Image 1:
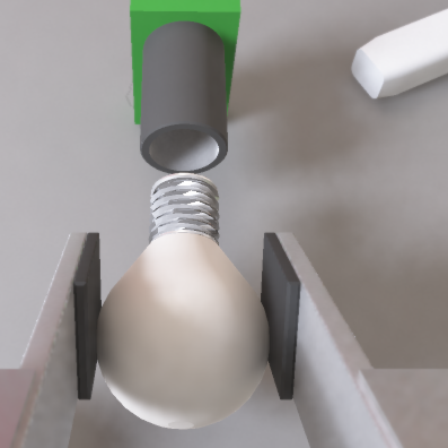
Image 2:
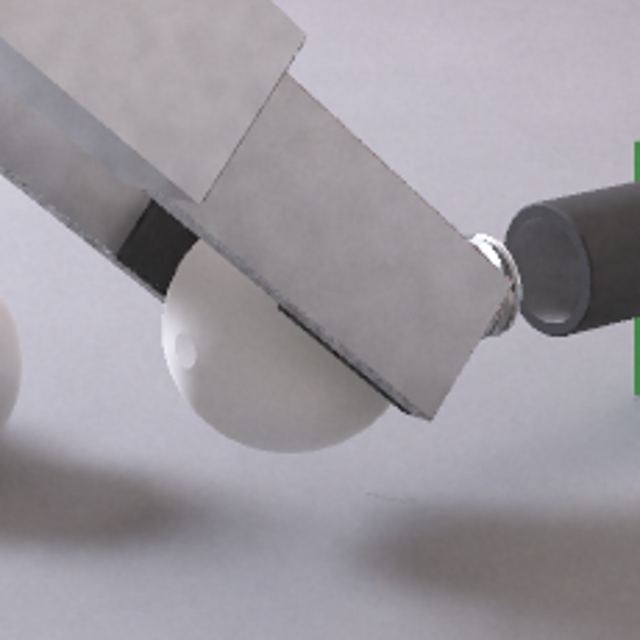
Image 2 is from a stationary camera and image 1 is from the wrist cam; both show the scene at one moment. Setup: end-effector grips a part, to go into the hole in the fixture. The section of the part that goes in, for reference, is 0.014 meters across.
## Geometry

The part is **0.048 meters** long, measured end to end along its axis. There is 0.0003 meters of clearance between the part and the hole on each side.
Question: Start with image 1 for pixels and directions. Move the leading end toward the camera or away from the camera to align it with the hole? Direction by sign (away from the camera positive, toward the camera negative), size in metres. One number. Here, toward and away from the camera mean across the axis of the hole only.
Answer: 0.000
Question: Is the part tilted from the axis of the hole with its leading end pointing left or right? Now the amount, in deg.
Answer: Right, 1.0°
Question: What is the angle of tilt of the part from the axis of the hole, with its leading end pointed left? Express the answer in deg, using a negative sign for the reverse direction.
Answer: -1.0
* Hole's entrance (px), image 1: (183, 150)
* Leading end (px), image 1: (184, 190)
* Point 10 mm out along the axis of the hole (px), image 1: (184, 190)
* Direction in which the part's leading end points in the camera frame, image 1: [0.03, -0.87, 0.48]
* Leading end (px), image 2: (490, 284)
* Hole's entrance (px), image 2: (545, 270)
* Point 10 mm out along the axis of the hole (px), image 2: (489, 283)
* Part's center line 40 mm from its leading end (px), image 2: (238, 339)
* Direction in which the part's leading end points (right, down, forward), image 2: [0.71, -0.17, 0.68]
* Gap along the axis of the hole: 0.010 m
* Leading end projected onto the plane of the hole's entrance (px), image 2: (546, 270)
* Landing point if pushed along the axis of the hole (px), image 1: (184, 150)
